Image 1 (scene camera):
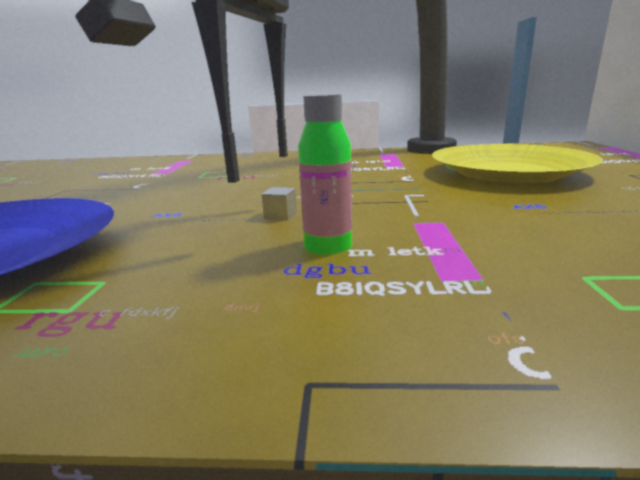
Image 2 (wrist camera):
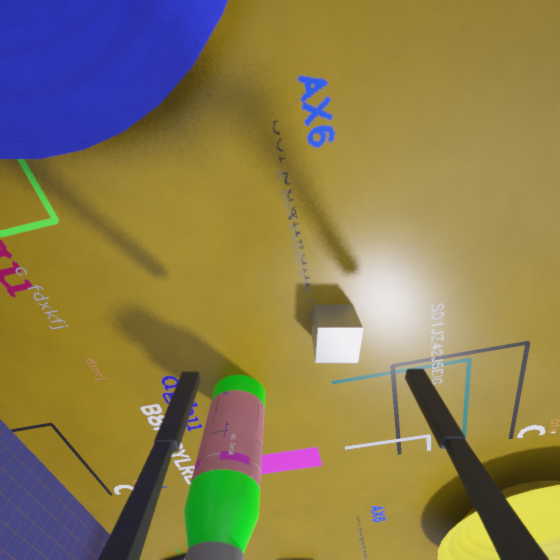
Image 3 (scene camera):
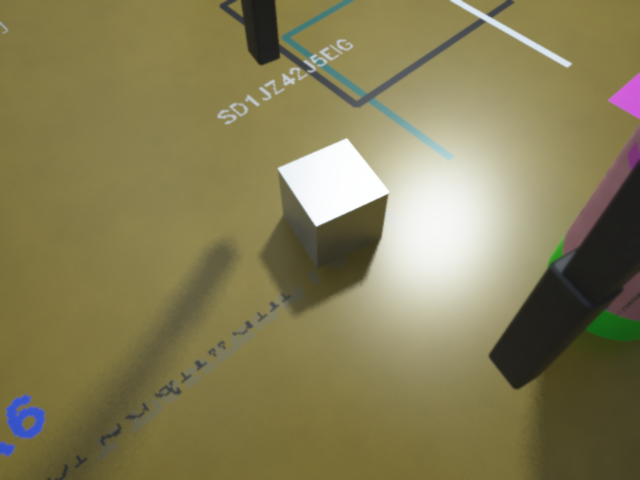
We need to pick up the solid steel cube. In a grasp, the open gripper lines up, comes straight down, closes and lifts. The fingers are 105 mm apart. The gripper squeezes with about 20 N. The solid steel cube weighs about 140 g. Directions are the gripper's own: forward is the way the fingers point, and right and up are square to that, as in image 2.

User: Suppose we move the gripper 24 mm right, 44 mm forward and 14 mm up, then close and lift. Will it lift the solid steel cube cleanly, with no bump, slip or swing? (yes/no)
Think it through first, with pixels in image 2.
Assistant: Open fingertips: (251, 306) and (420, 304)
Their height above the table: 11 mm
Way in: clear.
Between the pads: nothing. They close 3 mm to the side of it.
Answer: no
